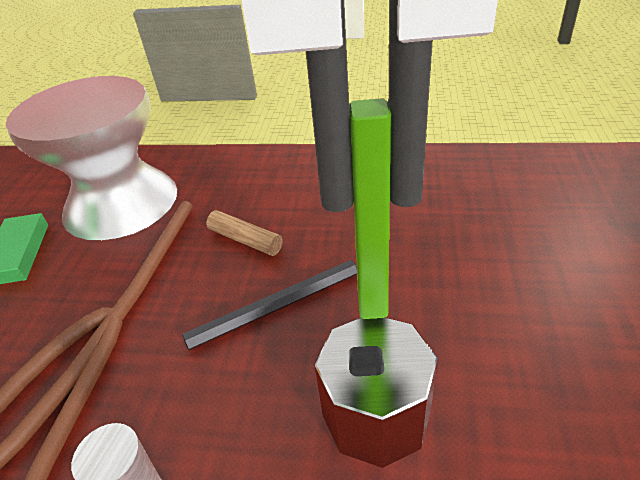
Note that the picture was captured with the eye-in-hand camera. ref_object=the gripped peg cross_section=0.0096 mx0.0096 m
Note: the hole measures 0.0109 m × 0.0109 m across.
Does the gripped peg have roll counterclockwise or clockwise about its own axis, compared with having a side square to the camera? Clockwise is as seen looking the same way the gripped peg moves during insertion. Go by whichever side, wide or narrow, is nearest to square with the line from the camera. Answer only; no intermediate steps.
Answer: counterclockwise

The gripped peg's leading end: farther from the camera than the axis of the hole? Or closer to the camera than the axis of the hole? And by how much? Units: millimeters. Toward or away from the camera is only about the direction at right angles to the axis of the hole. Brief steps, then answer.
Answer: Lower end at x=373, y=308, hole at x=366, y=360
Gap along the axis ≈ 2.7 mm
Pushed straight in, it lands at x=373, y=313
Its miss has a component of 47.3 px farther from the camera
Scale that way ≈ 2.49 px/mm
Offset = 47.3 / 2.49 = 19.0 mm
So: farther, 19.0 mm

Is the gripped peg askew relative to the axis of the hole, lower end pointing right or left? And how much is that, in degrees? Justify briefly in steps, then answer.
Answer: Lower end at x=373, y=308
50 mm back along its center line: x=370, y=189
If it were straight, that would be at x=370, y=189
The difference has a component of 0.0 px right
At about 3.69 px/mm, that's 0.0 / 3.69 = 0.0 mm
Its top leans asin(0.0 / 50) = 0° that way
So: 0 degrees

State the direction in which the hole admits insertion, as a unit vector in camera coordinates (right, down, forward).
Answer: [0.08, 0.74, 0.67]

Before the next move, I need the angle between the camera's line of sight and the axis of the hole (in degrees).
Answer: 34 degrees

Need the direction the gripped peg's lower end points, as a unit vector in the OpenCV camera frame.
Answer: [0.08, 0.74, 0.67]

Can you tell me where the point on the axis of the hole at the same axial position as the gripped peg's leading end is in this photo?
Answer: x=365, y=355

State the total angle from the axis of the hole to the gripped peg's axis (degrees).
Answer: 0 degrees
